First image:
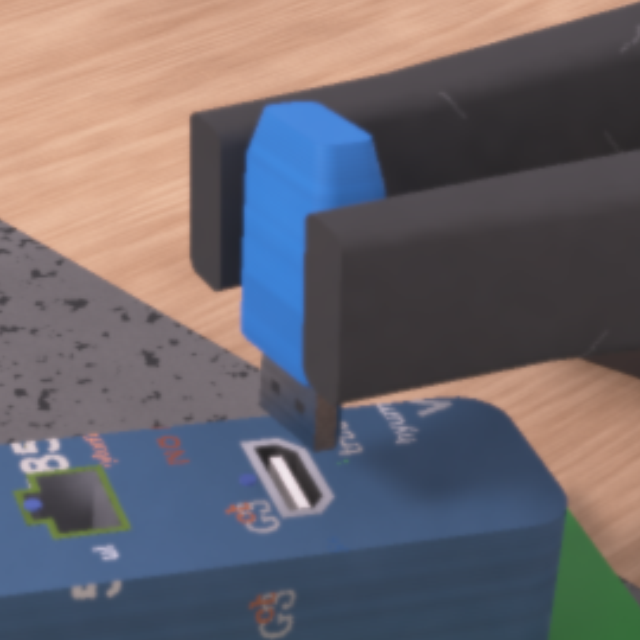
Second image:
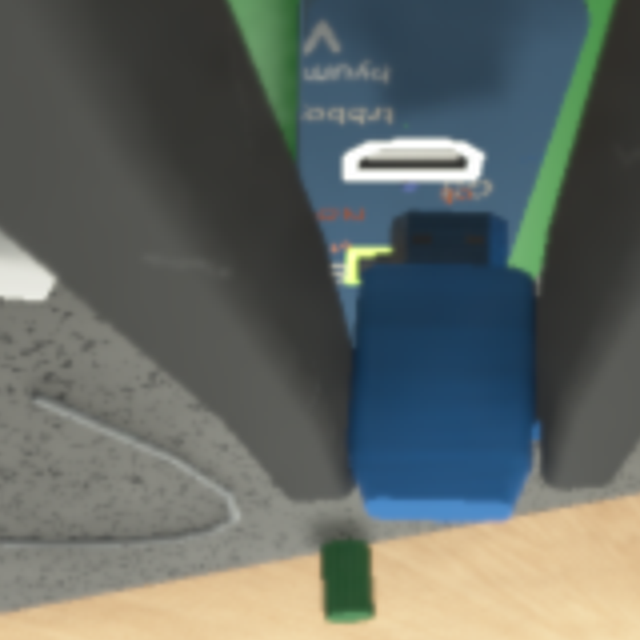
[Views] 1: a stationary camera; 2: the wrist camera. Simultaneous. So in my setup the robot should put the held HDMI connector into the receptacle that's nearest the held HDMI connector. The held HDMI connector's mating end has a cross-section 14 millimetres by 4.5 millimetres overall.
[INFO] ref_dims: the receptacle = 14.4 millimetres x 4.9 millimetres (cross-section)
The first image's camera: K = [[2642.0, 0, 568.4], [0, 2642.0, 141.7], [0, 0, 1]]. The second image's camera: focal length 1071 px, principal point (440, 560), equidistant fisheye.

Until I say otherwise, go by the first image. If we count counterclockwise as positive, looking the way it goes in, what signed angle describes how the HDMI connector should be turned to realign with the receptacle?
-8°

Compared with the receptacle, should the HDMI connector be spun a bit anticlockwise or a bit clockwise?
clockwise

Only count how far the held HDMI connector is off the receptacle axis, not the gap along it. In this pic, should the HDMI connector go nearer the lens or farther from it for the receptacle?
Farther

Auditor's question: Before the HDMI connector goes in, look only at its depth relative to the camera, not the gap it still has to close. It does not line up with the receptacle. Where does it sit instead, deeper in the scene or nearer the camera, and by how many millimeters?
Nearer the camera, 4 mm

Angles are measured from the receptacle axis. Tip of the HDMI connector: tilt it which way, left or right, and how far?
3° to the left

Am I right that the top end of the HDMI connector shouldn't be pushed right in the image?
No

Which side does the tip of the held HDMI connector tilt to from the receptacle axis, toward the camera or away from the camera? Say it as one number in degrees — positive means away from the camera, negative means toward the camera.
-7
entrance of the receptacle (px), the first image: (290, 476)
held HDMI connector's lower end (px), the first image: (303, 427)
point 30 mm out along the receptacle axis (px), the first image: (311, 251)
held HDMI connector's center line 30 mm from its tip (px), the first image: (314, 182)
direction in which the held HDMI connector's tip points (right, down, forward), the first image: [-0.07, 0.95, 0.30]
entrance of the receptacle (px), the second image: (414, 160)
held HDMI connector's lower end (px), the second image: (449, 220)
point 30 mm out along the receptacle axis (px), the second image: (434, 376)
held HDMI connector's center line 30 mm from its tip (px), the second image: (440, 449)
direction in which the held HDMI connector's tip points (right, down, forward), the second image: [0.04, -0.96, 0.28]
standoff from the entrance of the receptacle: 9 mm
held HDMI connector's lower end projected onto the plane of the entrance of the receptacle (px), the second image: (443, 161)
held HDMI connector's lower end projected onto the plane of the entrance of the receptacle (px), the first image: (297, 493)
